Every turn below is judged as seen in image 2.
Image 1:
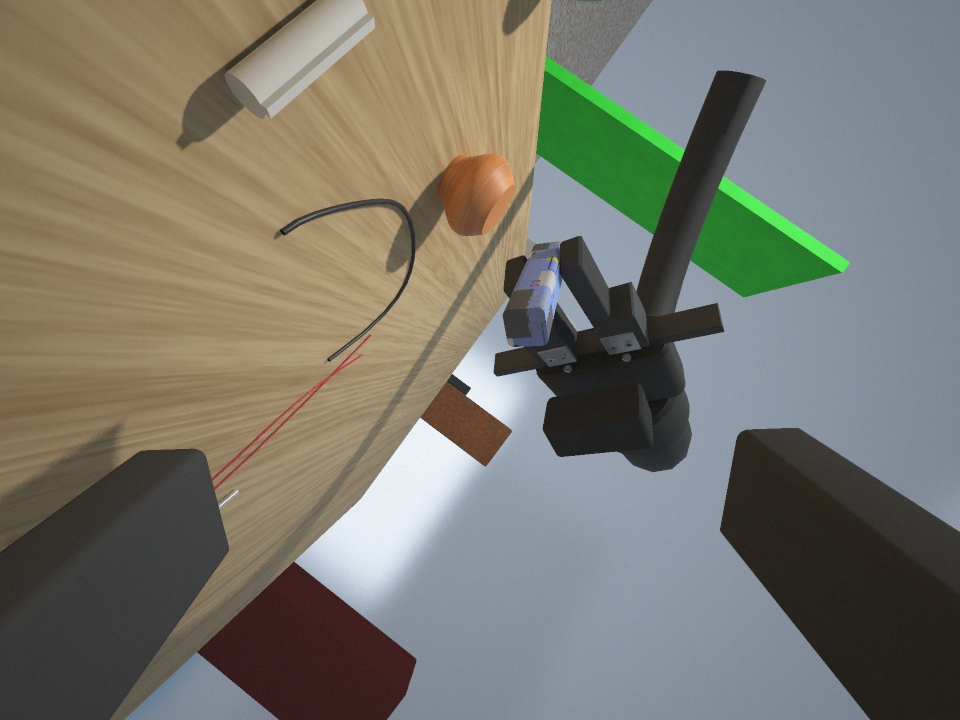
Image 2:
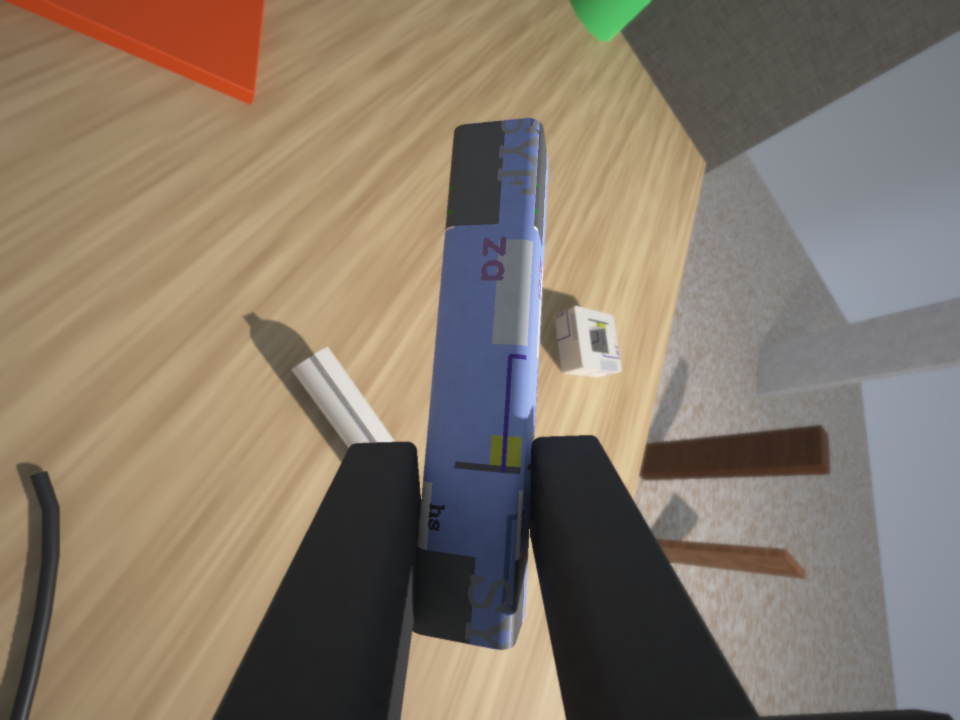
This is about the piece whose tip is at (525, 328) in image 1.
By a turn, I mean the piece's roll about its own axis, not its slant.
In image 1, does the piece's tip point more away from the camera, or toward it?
toward

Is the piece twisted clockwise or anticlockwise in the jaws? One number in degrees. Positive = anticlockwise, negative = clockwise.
14.1
